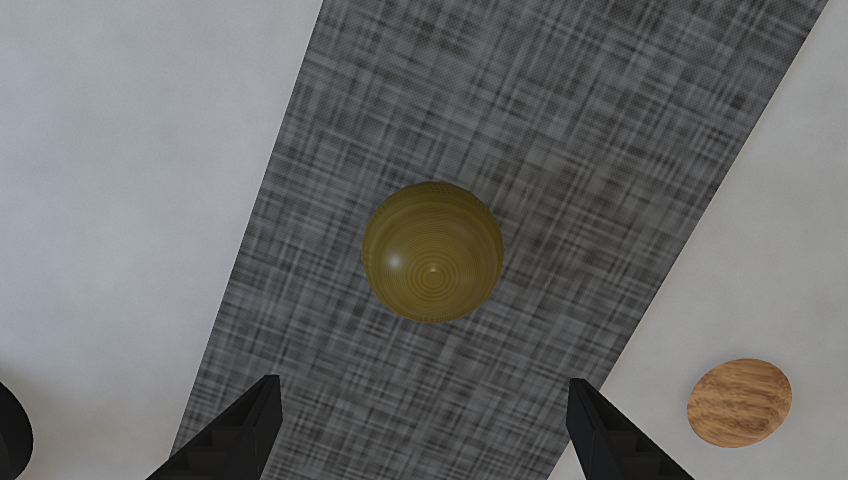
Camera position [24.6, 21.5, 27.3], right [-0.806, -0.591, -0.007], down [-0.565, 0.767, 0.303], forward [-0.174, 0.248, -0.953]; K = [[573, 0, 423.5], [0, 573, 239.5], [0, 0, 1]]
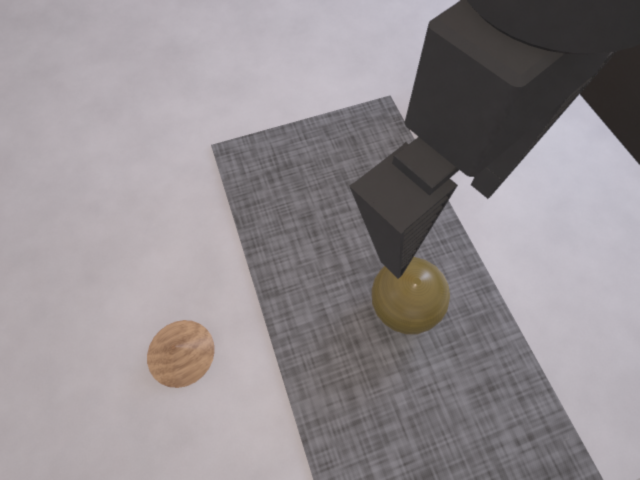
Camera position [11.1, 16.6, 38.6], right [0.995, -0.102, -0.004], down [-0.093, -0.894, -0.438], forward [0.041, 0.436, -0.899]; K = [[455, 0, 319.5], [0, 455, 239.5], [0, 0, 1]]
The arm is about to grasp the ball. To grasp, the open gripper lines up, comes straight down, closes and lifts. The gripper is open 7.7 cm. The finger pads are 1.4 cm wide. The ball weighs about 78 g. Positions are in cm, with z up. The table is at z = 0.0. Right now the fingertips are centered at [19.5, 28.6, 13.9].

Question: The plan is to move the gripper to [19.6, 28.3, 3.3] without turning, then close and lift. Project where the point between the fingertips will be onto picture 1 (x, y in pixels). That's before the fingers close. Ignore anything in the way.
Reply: [428, 257]

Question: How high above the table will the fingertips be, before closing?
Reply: 3.3 cm

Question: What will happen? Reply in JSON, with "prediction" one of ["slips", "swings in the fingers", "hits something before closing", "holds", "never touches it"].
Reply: {"prediction": "holds"}

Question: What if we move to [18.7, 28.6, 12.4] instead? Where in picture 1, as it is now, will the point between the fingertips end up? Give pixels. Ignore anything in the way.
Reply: [447, 384]
